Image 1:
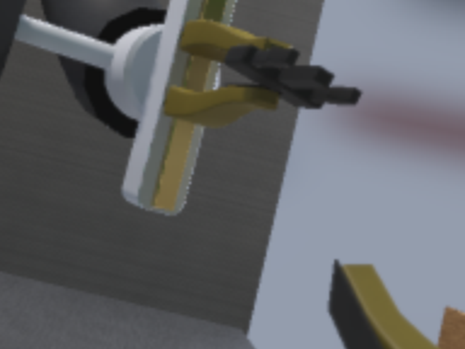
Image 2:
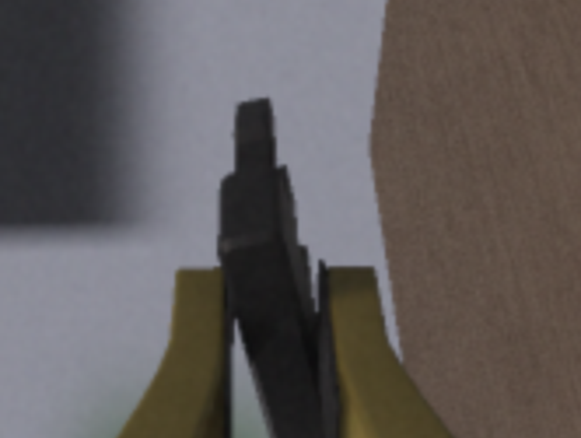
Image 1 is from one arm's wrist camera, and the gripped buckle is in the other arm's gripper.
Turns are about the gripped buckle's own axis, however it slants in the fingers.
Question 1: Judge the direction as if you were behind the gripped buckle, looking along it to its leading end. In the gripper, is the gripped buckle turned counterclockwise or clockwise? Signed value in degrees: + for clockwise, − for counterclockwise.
-13.5
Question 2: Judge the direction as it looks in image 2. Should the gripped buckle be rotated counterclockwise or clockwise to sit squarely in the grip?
Clockwise
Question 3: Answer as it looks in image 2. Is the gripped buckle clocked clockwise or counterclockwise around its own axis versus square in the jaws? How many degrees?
Counterclockwise, 13.5 deg
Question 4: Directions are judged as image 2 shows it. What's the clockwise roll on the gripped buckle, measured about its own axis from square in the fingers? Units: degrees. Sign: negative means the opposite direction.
-13.5
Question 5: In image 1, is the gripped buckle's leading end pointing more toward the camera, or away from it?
Toward
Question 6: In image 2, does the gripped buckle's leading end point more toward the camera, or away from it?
Away
